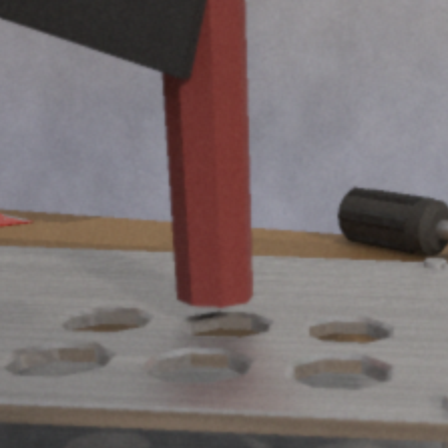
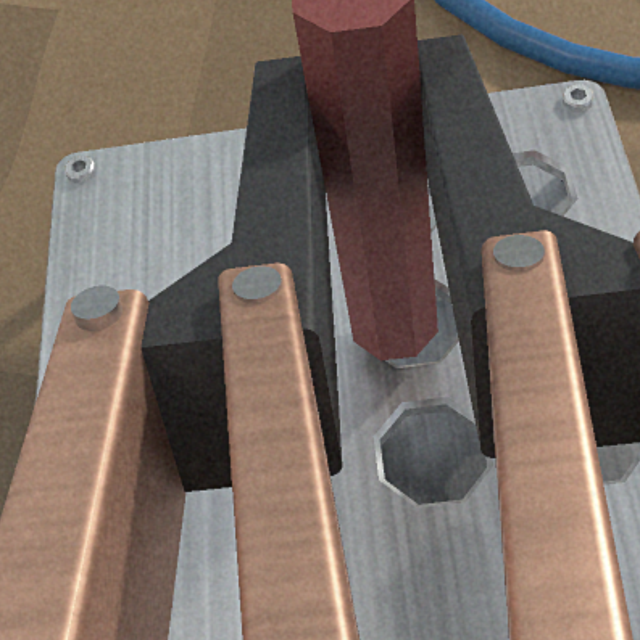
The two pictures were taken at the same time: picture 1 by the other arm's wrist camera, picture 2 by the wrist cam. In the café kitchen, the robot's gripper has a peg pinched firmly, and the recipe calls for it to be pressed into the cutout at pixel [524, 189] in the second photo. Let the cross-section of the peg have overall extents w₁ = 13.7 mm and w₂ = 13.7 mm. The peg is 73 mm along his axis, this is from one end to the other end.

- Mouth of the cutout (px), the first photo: x=339, y=370
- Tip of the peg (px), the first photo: x=215, y=297
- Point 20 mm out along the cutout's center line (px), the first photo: x=342, y=249
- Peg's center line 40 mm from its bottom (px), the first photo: x=205, y=73
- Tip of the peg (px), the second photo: x=393, y=321
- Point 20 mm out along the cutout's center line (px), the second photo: x=526, y=116
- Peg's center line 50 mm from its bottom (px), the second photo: x=368, y=120
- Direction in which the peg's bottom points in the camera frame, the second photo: [0.13, 0.63, 0.76]
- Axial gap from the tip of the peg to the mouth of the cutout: 4.4 mm
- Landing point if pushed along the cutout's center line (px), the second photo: x=395, y=335
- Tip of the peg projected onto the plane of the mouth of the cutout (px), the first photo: x=216, y=319
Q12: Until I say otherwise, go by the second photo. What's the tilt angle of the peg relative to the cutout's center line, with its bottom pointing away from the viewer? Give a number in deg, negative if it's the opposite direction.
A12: 0
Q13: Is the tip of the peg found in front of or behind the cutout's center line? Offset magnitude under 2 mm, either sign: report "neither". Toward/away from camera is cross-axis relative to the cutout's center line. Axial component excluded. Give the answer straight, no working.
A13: In front
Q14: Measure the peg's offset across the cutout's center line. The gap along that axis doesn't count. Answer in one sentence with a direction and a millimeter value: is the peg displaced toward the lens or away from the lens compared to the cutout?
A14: It is displaced 29.4 mm toward the lens.
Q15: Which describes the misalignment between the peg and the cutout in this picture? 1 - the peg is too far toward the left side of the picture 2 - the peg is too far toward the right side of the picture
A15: 1
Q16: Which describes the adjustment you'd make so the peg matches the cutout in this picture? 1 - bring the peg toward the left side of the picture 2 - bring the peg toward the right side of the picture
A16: 2
